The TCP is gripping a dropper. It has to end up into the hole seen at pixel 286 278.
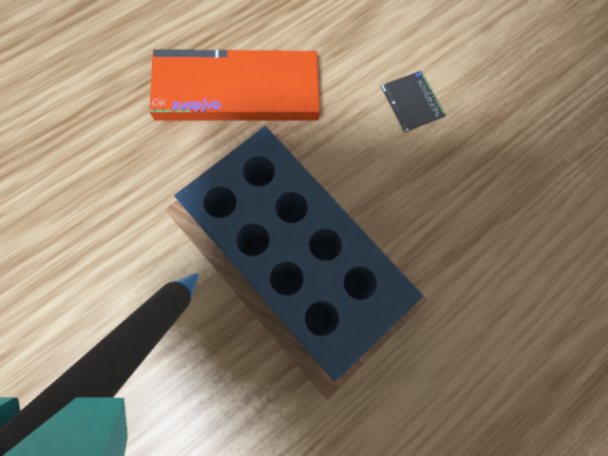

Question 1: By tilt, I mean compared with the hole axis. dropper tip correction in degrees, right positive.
-3
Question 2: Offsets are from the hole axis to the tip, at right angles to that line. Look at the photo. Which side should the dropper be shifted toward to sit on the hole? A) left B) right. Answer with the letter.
B
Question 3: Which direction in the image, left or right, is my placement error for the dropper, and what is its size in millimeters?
Left, 31.3 mm
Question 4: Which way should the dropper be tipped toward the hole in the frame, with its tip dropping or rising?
dropping
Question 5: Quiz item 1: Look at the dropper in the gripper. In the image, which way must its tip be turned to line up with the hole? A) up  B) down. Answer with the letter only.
B
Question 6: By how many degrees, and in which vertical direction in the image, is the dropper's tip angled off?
24° up
